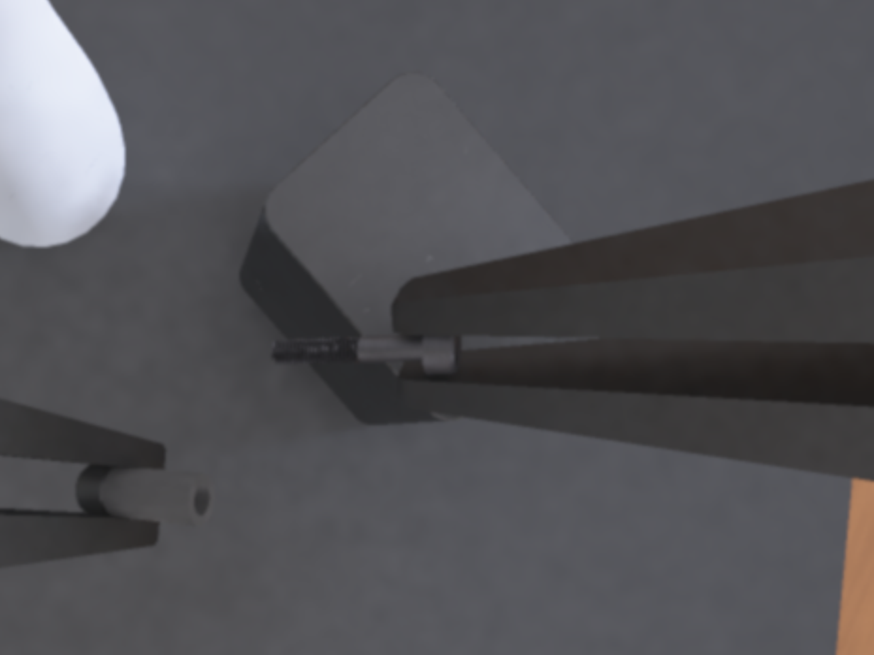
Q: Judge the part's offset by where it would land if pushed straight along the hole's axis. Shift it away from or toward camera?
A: Toward
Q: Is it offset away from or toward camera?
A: Away
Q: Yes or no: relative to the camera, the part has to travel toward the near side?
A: Yes
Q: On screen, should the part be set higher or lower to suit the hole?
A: lower
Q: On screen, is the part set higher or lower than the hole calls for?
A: higher
